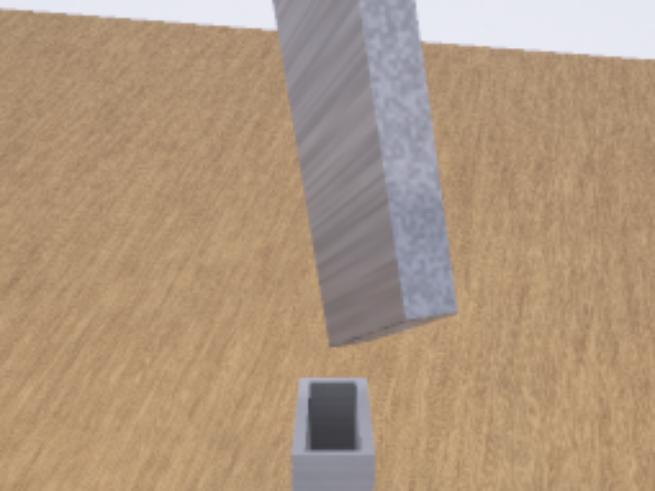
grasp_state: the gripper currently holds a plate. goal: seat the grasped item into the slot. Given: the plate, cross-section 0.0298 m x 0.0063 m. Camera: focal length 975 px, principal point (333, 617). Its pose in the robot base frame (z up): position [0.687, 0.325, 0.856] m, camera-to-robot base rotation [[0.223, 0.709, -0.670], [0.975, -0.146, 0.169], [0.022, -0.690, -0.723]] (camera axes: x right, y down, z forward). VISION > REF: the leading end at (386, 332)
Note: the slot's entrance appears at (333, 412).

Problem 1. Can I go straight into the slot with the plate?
No. Swing the plate's back end 10° right and 16° closer to the camera, pivoting on its leading end. Roll it 19° clockwise, as seen from its back end. Move the plate 7 mm left and 1 mm closer to the camera. Then guide it straight in.

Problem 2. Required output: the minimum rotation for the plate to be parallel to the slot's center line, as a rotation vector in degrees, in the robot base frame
[-5, 18, -3]

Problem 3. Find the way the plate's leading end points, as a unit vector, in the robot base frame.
[0.57, 0.06, -0.82]

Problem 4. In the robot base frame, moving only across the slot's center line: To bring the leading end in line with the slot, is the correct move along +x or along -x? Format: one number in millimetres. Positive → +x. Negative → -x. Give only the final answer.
-1
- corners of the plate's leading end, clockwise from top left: (329, 348), (406, 321), (457, 313), (371, 341)
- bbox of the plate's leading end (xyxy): [329, 313, 457, 348]
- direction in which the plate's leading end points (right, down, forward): [0.17, 0.96, 0.22]
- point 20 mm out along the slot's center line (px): (333, 252)
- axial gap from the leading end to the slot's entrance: 10 mm
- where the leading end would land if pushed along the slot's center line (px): (384, 411)
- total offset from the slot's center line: 7 mm
